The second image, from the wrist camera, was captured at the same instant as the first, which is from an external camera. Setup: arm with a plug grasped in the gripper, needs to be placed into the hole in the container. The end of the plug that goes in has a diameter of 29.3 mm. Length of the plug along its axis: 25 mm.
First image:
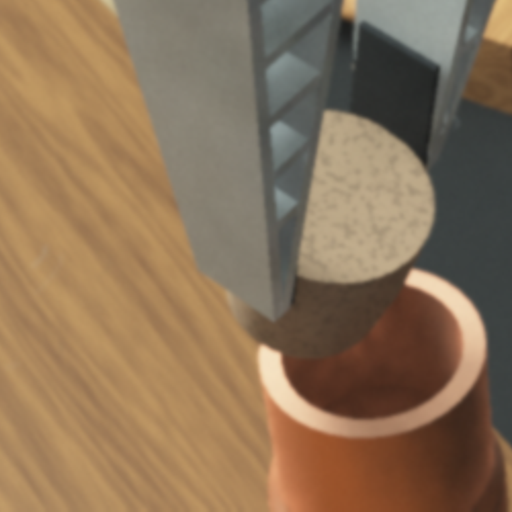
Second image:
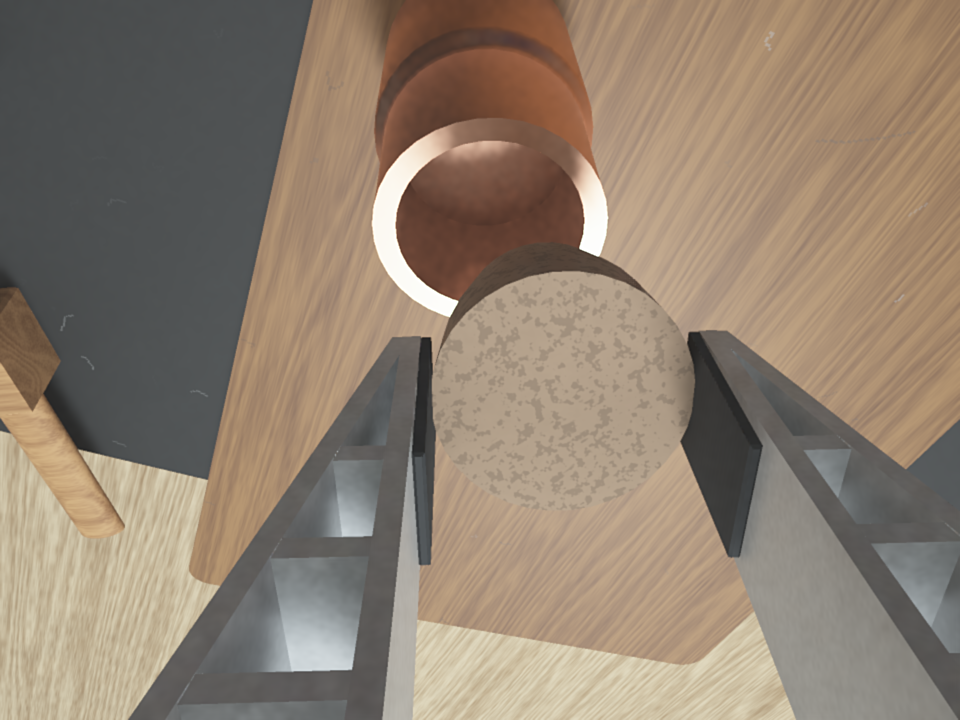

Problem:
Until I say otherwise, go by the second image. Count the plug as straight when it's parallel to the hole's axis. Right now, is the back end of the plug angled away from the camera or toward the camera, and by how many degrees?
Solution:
Toward the camera, 18 degrees
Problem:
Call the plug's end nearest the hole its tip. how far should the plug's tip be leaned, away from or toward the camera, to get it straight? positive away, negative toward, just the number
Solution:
-18°
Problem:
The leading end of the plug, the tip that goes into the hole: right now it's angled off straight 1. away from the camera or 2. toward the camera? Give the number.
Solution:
1
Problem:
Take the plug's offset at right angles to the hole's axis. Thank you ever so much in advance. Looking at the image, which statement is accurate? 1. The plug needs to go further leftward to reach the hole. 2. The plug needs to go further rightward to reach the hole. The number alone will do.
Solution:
1
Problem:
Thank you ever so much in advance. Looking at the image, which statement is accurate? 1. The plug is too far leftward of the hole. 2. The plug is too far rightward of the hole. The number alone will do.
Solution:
2
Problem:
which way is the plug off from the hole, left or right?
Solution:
right
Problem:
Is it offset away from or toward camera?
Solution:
Away
